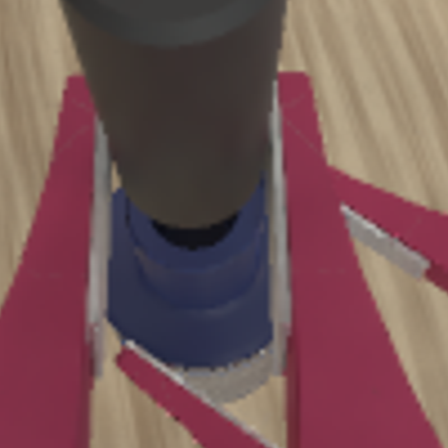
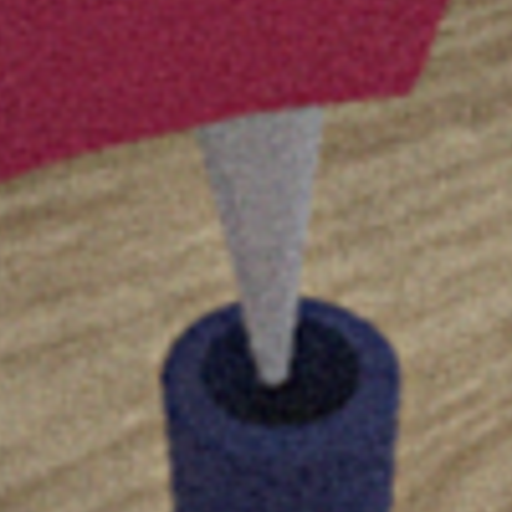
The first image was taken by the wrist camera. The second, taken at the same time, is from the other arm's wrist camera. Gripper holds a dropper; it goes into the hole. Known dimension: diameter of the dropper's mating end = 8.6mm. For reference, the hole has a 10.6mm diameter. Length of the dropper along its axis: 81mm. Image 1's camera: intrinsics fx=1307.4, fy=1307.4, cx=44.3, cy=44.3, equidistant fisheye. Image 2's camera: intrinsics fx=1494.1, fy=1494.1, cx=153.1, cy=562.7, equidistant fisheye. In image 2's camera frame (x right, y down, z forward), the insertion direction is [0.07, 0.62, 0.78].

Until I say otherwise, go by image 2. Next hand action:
It's lined up and straight, so slide it straight in.
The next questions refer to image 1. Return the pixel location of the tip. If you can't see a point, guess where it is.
[194, 210]
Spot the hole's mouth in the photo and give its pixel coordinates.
[193, 204]
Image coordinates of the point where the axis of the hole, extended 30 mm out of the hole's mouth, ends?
[184, 127]
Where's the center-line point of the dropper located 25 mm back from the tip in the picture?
[190, 158]
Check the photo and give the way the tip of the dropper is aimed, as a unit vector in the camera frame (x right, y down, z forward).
[0.13, 0.32, 0.94]
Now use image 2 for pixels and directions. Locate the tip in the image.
[272, 373]
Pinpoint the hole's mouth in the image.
[280, 369]
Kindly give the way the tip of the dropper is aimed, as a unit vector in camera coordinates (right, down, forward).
[0.10, 0.60, 0.79]
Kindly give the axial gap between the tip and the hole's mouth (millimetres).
0
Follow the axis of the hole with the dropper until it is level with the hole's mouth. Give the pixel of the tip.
[272, 375]
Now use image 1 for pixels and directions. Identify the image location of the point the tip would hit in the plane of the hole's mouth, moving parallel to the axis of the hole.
[194, 210]
